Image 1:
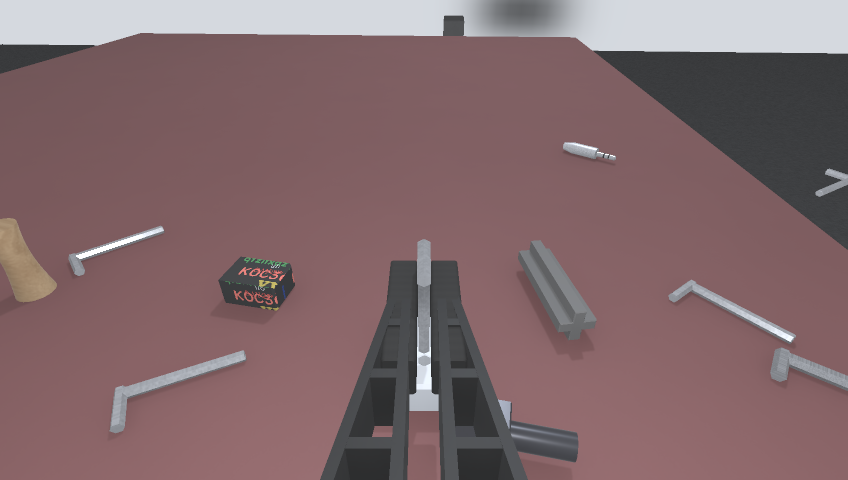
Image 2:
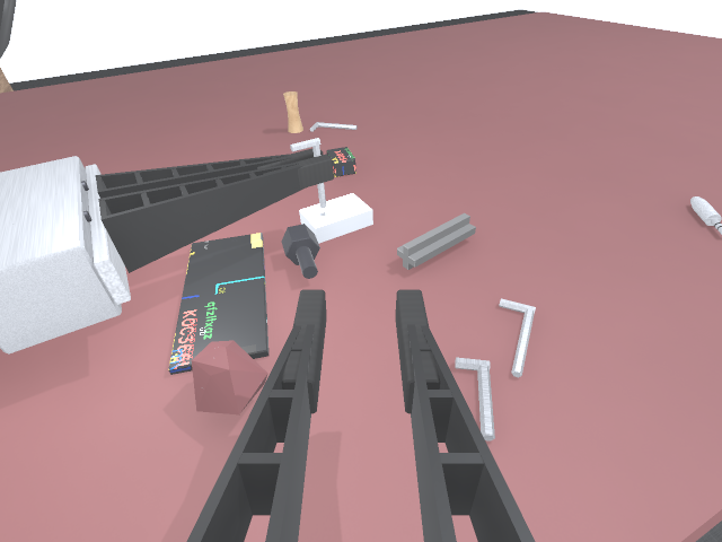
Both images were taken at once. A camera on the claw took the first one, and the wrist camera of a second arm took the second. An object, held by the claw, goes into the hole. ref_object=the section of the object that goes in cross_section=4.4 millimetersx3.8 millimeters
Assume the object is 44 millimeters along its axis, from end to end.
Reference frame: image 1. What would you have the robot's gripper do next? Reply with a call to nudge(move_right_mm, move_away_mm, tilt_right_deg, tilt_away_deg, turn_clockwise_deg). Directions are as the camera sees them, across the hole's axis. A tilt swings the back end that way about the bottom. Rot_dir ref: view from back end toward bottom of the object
nudge(0.2, 0.0, 0, 0, 0)
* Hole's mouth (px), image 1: (424, 359)
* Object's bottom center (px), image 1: (424, 349)
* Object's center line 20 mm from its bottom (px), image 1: (424, 305)
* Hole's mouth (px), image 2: (324, 213)
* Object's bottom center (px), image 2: (323, 206)
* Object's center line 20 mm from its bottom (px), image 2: (319, 177)
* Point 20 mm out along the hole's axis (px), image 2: (321, 185)
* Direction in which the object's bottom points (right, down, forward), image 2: [0.04, 0.77, 0.63]
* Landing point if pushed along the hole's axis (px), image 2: (324, 213)
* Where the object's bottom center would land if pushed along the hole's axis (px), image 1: (424, 360)
